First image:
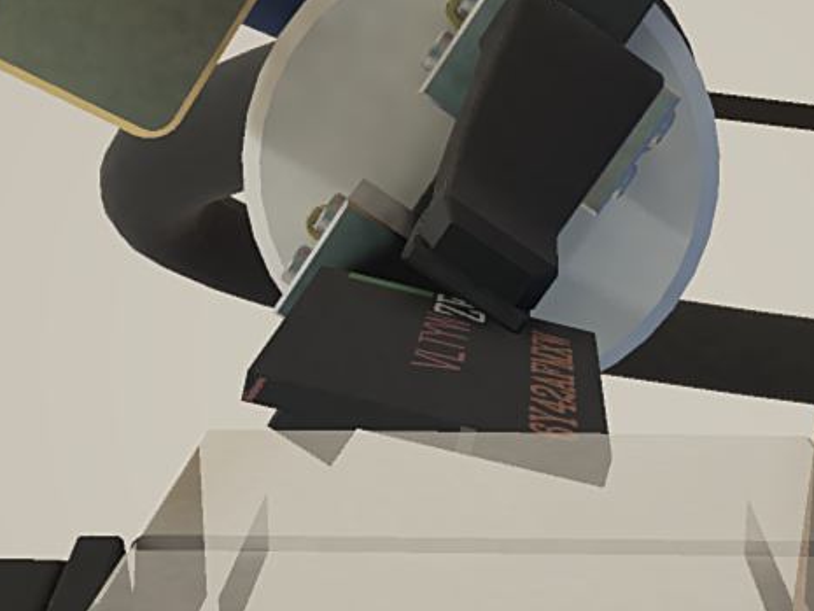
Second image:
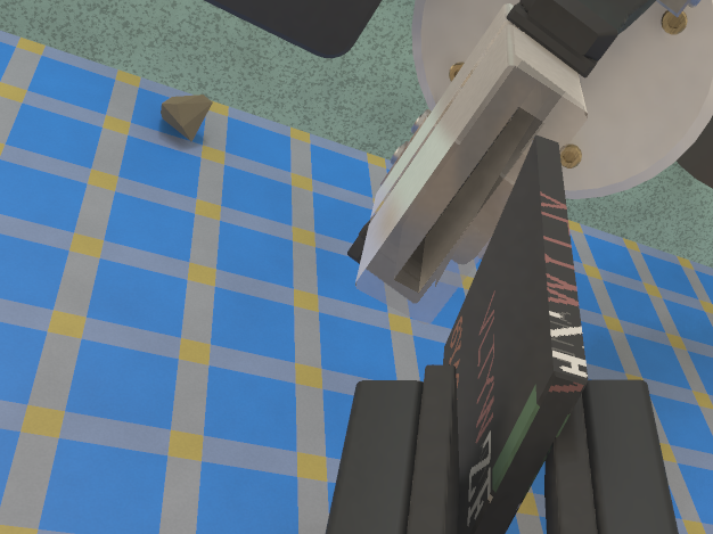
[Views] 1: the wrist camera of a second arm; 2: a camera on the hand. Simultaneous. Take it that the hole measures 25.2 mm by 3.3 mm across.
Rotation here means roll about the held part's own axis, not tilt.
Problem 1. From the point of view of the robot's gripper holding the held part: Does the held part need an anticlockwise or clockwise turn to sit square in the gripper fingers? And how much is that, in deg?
21° anticlockwise
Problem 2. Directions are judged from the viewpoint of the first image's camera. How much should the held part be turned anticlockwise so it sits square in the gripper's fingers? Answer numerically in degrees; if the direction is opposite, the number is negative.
-21
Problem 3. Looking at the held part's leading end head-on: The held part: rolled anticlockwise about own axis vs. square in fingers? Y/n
Yes
